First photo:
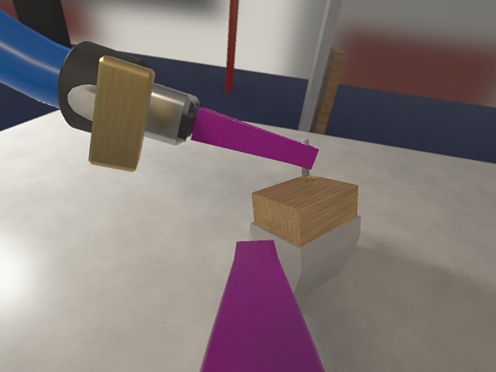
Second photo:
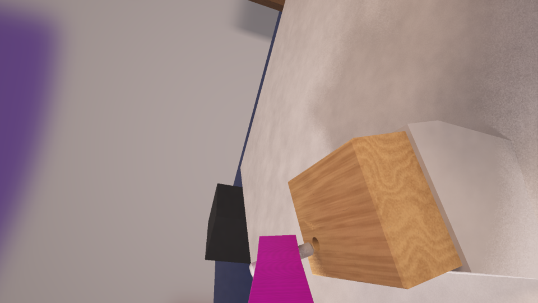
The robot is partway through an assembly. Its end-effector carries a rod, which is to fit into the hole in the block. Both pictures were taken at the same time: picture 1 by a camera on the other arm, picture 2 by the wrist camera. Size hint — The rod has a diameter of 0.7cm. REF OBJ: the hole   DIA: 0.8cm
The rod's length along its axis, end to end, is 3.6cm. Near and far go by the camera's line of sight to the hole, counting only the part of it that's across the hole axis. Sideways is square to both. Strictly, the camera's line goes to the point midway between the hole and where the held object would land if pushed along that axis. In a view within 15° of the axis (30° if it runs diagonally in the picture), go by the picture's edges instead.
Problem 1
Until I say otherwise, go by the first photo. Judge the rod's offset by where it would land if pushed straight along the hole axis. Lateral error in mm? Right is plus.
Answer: -3.9 mm
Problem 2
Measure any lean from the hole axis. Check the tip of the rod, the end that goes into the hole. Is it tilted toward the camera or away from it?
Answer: Toward the camera
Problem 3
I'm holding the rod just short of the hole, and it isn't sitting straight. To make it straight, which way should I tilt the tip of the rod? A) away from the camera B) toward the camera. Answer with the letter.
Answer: A
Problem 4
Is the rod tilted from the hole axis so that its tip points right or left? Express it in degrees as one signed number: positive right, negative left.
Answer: 0
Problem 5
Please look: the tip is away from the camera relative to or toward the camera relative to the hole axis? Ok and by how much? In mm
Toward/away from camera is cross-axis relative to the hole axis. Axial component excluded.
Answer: Toward, 3.0 mm
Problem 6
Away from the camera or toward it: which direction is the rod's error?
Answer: Toward the camera.
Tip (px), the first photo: (305, 176)
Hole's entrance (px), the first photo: (309, 180)
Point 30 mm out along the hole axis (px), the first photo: (309, 150)
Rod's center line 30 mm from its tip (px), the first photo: (305, 145)
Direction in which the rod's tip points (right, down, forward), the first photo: [0.06, 0.98, 0.21]
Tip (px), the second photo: (311, 248)
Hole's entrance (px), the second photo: (315, 244)
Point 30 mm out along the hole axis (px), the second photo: (268, 258)
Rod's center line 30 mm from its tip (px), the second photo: (261, 267)
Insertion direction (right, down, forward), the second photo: [0.92, -0.12, 0.36]
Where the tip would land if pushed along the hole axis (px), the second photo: (320, 245)
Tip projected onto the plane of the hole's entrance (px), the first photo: (305, 181)
